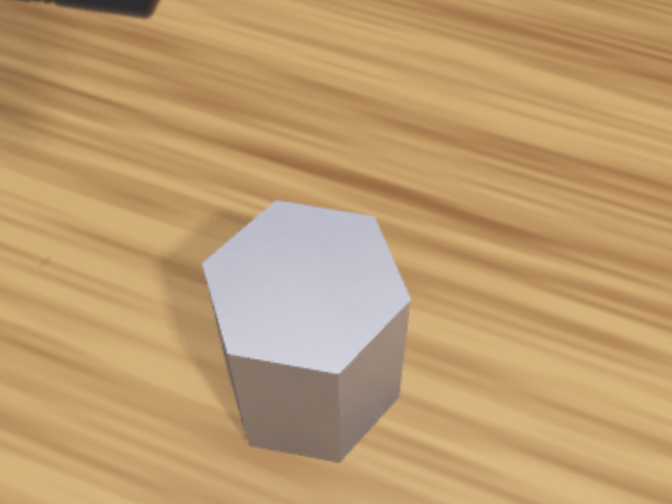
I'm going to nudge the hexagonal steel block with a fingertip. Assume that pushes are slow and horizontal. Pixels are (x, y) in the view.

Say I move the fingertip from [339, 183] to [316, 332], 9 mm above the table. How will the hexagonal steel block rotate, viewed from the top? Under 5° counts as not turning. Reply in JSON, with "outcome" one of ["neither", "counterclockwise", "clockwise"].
{"outcome": "neither"}
